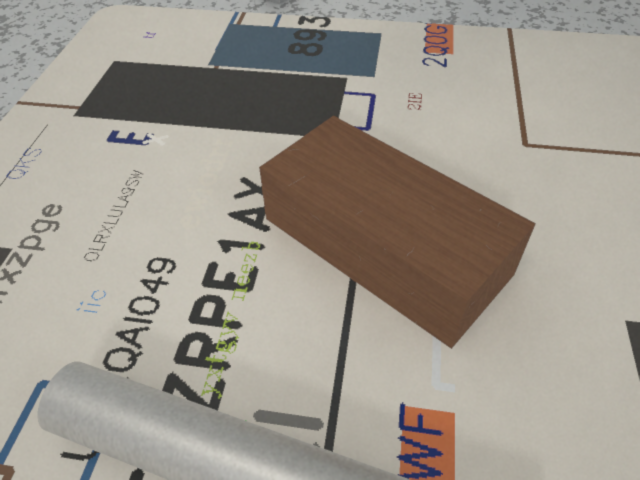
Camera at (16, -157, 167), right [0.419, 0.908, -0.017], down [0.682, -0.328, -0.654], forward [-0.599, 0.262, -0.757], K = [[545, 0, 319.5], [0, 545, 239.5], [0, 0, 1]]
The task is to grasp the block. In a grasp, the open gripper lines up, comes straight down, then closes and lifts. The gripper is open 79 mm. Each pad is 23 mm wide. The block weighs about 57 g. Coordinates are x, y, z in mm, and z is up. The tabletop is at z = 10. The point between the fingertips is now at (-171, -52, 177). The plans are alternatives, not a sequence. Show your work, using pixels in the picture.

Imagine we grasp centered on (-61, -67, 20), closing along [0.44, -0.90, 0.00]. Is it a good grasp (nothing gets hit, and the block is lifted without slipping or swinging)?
Open fingertips: (411, 367) and (528, 214)
Their height above the table: 10 mm
Way in: clear.
The fingers overlap it by 17 mm from their tips.
Width at the pads: 40 mm
Once gripped, the pads press on it head-on.
Weight: about 57 g
Center of mass: (386, 221), 38 mm horizontally from the middle of where it's gripped
The pads can hold that.
Answer: Yes

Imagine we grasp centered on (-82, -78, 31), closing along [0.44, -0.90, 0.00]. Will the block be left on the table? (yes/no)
Open fingertips: (345, 307) and (475, 167)
Their height above the table: 21 mm
Way in: clear.
The fingers overlap it by 7 mm from their tips.
Width at the pads: 41 mm
Once gripped, the pads press on it head-on.
Weight: about 57 g
Center of mass: (386, 221), 14 mm horizontally from the middle of where it's gripped
The pads can hold that.
Answer: no

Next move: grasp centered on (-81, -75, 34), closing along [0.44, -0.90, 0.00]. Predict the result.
Open fingertips: (358, 298) and (487, 159)
Their height above the table: 24 mm
Way in: clear.
The fingers overlap it by 3 mm from their tips.
Width at the pads: 40 mm
Once gripped, the pads press on it head-on.
Weight: about 57 g
Center of mass: (386, 221), 16 mm horizontally from the middle of where it's gripped
The pads can hold that.
Answer: It's held firmly, and lifts cleanly.

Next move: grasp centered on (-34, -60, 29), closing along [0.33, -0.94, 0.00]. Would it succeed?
Open fingertips: (479, 416) and (621, 250)
Their height above the table: 19 mm
Way in: clear.
Between the pads: nothing. They close 10 mm to the side of it.
Answer: No
